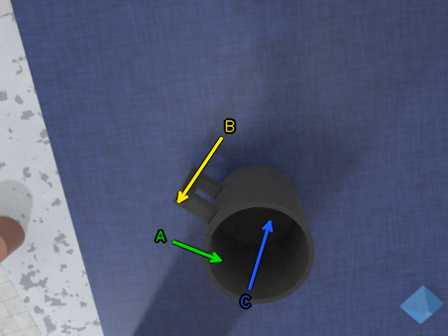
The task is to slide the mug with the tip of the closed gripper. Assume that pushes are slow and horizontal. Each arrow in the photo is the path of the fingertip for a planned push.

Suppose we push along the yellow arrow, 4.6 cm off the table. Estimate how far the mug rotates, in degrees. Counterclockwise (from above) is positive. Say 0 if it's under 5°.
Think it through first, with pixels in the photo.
The push goes from [221, 138] to [179, 201].
In the photo, it goes mostly down.
The center of mass is at [250, 220].
The push's line passes left of the center of mass.
Pushing down, left of the center of mass, turns it counterclockwise.
Answer: 29
